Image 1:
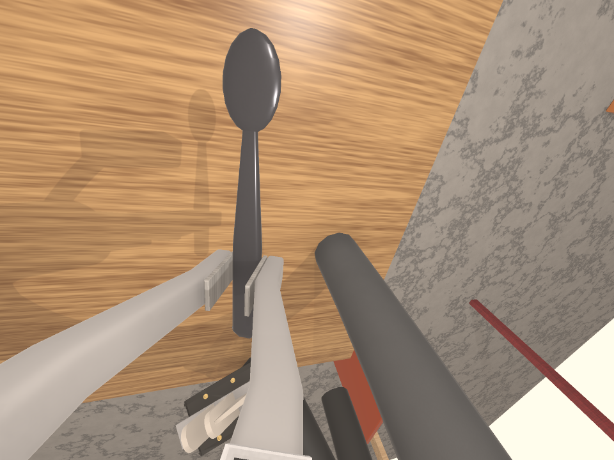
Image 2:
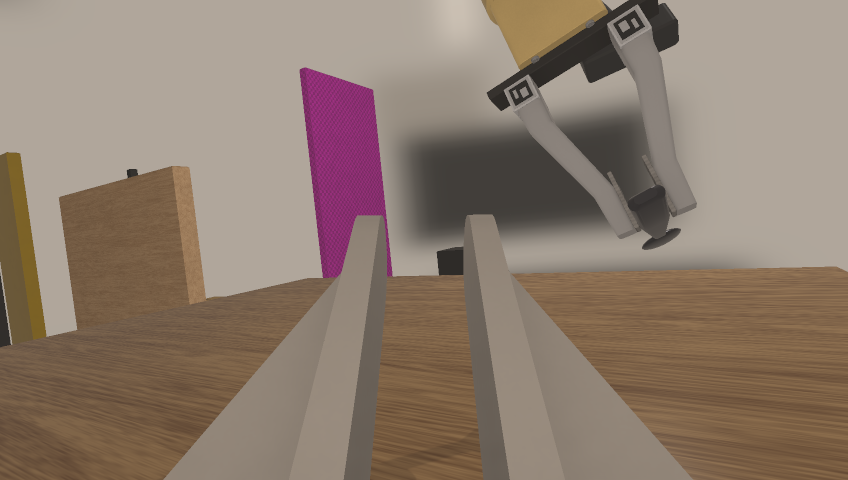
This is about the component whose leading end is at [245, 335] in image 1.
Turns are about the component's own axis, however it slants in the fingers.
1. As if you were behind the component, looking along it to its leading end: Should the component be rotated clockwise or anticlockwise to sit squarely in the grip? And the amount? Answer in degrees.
Anticlockwise, 5 degrees
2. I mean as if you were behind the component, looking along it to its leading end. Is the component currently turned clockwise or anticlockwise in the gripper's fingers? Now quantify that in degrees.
Clockwise, 5 degrees
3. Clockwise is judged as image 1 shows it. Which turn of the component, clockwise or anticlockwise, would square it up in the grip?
Anticlockwise
